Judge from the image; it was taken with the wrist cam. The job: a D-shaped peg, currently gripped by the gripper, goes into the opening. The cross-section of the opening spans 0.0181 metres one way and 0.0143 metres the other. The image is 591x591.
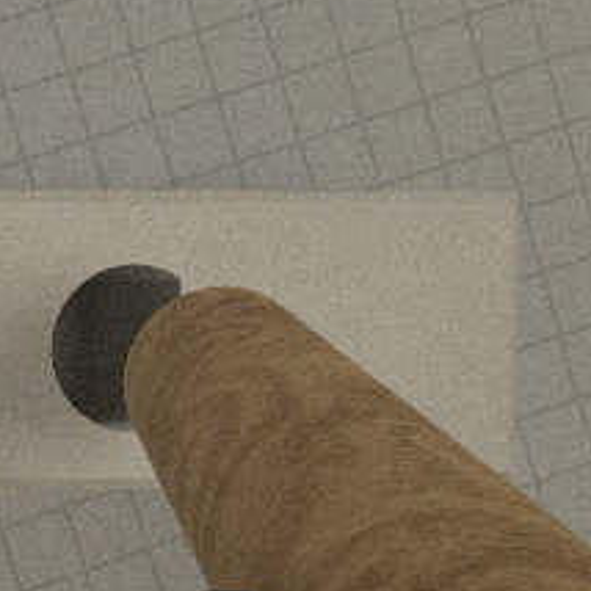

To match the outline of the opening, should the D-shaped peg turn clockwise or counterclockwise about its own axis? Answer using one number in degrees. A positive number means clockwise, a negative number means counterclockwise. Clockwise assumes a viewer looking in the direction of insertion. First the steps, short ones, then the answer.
Across its leading end, its midline runs from (151, 381) to (289, 382)
Matched to the opening, that would run from (151, 381) to (289, 382)
So it's rolled about 0°
Answer: 0

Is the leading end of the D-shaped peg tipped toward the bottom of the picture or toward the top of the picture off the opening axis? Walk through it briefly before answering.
Leading end at (220, 382)
50 mm back along its center line: (320, 507)
If it were straight, that would be at (440, 415)
The difference has a component of 92.6 px toward the bottom of the picture
At about 15.04 px/mm, that's 92.6 / 15.04 = 6.2 mm
Its rear end leans asin(6.2 / 50) = 7° that way, so its leading end points toward the top of the picture
Answer: Up

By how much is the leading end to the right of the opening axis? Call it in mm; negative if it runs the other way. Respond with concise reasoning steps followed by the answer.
Leading end at (220, 382), opening at (133, 348)
Gap along the axis ≈ 31.2 mm
Pushed straight in, it lands at (135, 369)
Its miss has a component of 2.2 px right
Scale that way ≈ 9.07 px/mm
Offset = 2.2 / 9.07 = 0.2 mm
Answer: 0.2

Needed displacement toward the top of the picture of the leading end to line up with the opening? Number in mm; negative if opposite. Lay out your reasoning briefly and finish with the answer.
Leading end at (220, 382), opening at (133, 348)
Gap along the axis ≈ 31.2 mm
Pushed straight in, it lands at (135, 369)
Its miss has a component of 20.9 px toward the bottom of the picture
Scale that way ≈ 9.28 px/mm
Offset = 20.9 / 9.28 = 2.3 mm
Answer: 2.3

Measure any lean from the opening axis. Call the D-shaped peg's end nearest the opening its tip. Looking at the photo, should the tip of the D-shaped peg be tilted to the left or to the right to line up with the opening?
To the left.

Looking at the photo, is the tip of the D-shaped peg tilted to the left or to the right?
To the right.

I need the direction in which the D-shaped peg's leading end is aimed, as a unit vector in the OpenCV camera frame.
[0.03, -0.18, 0.98]

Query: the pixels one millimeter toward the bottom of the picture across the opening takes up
9.3
